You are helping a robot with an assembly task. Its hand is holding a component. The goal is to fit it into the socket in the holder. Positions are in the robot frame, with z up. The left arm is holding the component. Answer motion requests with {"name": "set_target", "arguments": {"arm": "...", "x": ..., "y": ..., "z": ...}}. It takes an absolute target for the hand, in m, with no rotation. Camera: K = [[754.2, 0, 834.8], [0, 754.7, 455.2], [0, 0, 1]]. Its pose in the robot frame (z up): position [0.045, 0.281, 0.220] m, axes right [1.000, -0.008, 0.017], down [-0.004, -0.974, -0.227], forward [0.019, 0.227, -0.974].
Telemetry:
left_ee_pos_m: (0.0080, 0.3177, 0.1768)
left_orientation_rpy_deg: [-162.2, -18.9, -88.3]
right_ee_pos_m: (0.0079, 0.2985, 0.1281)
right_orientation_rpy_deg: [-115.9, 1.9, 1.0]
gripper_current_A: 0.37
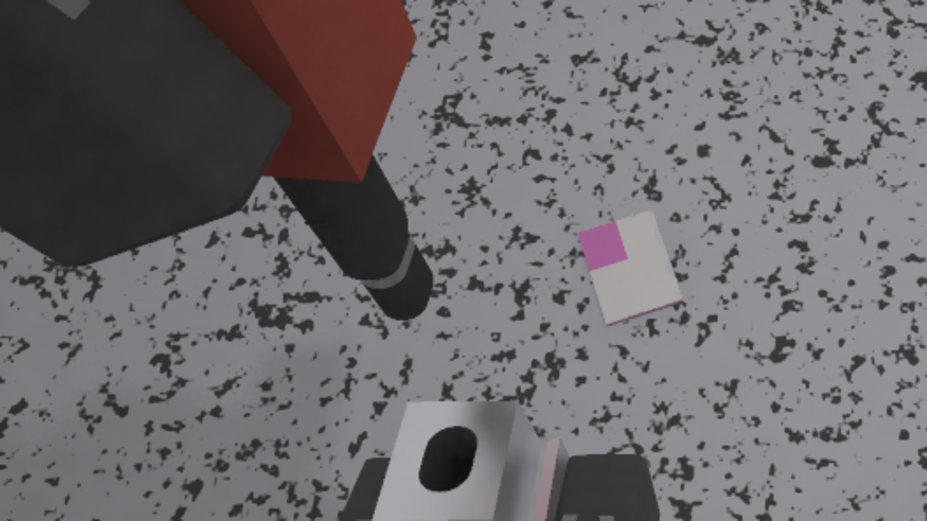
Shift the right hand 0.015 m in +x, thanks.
{"name": "set_target", "arguments": {"arm": "right", "x": 0.0229, "y": 0.2985, "z": 0.1281}}

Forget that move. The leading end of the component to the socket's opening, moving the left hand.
{"name": "set_target", "arguments": {"arm": "left", "x": 0.0106, "y": 0.3030, "z": 0.1713}}
